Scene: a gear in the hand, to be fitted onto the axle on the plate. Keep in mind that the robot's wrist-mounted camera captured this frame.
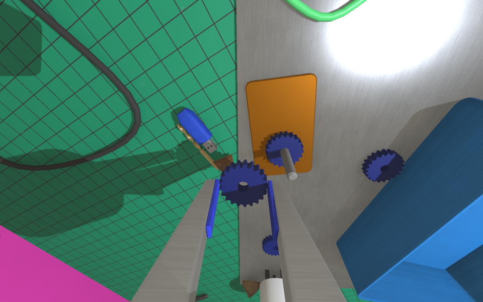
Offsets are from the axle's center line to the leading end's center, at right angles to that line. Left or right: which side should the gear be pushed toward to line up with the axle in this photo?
right
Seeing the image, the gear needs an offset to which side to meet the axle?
The right
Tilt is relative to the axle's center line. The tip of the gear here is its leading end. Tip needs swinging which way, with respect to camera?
Toward the camera.
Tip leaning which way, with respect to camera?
Away from the camera.
